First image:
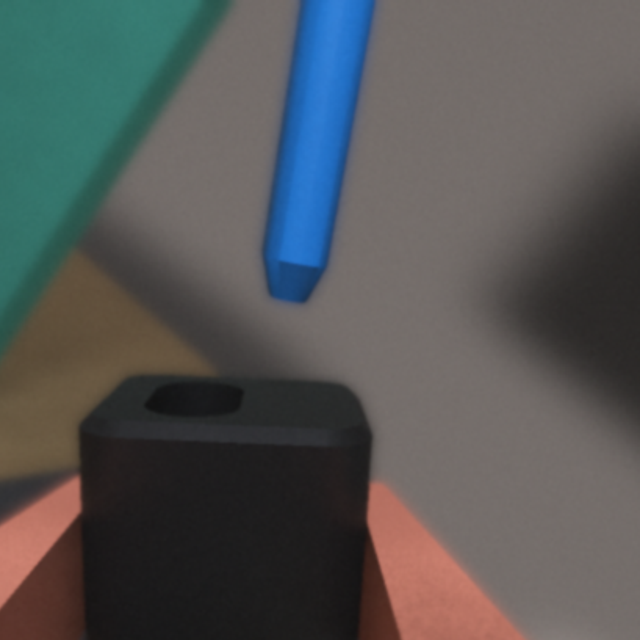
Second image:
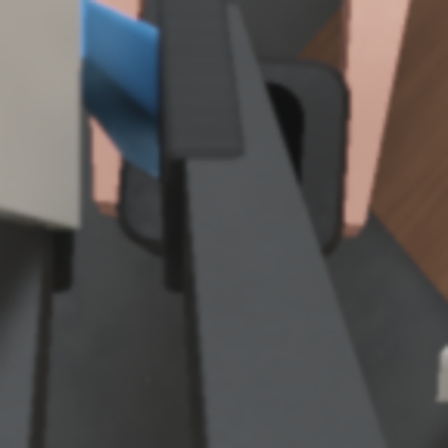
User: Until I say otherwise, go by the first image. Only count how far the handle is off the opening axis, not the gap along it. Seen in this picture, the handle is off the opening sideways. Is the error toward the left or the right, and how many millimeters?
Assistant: Toward the right, 9.3 mm

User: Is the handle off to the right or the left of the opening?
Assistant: It's off to the right.

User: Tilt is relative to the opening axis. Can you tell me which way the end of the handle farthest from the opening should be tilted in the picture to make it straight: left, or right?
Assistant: Left

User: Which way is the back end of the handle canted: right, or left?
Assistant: It's canted right.
